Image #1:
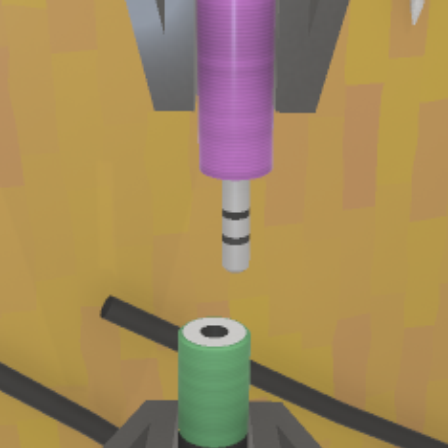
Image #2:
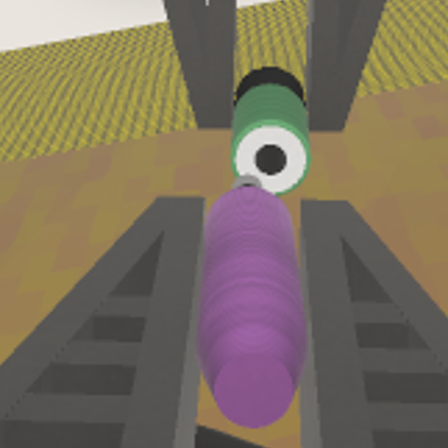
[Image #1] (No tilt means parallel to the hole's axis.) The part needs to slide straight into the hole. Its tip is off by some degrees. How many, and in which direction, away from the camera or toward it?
4 degrees, away from the camera.
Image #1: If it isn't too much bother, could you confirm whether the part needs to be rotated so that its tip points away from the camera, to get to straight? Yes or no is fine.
No
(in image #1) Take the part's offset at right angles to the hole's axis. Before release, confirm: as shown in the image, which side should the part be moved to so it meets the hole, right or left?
Left
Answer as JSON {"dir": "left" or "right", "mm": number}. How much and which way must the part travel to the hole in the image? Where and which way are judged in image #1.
{"dir": "left", "mm": 2.7}
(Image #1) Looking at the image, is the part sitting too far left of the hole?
No
